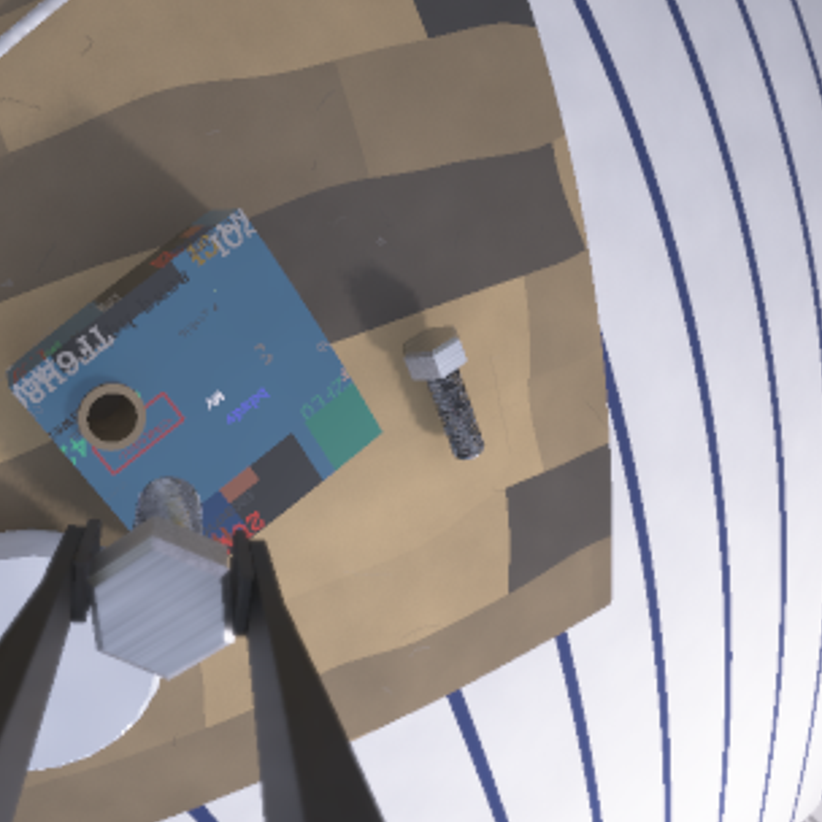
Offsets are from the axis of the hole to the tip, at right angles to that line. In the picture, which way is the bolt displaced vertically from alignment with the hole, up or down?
Down

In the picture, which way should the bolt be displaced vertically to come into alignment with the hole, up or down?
Up

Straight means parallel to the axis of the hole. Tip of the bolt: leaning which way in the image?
Right

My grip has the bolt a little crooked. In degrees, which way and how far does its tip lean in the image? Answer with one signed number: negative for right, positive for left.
-15.3°

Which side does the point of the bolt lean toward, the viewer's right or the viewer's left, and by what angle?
The viewer's right, 15.3°
